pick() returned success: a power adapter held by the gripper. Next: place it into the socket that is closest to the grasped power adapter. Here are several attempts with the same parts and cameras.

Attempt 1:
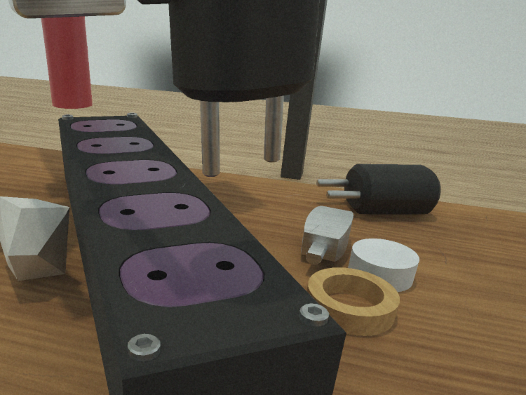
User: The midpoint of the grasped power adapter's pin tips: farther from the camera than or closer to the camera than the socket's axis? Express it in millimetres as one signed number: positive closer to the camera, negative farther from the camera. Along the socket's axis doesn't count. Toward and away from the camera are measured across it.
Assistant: -9.0

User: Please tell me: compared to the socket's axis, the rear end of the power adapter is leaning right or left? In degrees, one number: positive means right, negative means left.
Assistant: -4

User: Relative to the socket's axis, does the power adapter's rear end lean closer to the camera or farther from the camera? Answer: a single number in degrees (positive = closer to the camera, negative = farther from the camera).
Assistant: 1

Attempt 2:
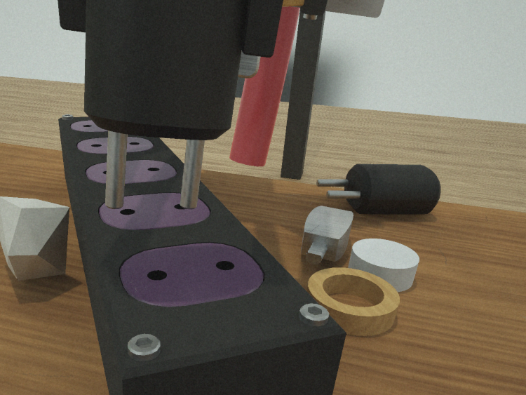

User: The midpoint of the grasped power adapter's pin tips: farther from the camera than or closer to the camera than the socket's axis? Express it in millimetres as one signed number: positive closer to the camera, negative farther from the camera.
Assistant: -1.0

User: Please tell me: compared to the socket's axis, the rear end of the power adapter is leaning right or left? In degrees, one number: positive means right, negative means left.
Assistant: 6

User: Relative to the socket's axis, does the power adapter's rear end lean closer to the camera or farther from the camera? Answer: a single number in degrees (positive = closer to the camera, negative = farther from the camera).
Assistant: -6

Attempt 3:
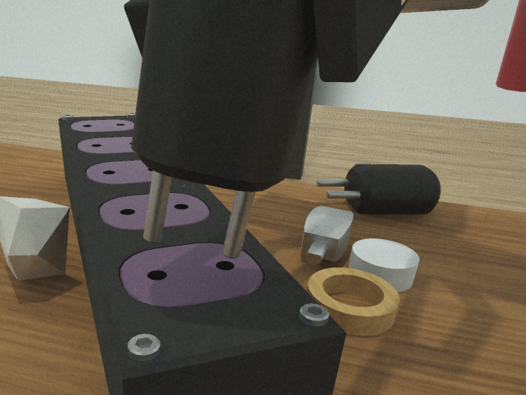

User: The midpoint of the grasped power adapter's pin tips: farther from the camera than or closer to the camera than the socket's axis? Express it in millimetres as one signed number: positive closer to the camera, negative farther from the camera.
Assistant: 9.0

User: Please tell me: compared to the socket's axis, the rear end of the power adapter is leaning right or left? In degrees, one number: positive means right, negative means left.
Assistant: 9

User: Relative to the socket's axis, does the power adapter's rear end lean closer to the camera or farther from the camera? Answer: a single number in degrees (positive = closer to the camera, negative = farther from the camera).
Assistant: -3

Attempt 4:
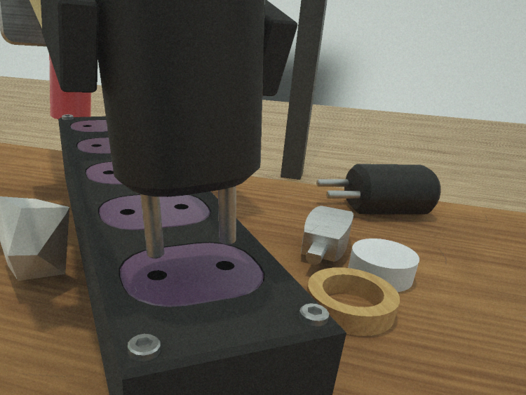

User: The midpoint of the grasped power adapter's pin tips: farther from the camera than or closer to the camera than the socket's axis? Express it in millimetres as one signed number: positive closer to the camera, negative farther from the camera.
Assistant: 2.7

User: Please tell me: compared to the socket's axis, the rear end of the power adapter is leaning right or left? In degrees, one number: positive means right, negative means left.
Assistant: -4

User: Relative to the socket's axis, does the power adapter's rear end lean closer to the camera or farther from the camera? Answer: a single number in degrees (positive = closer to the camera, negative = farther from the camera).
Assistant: 1
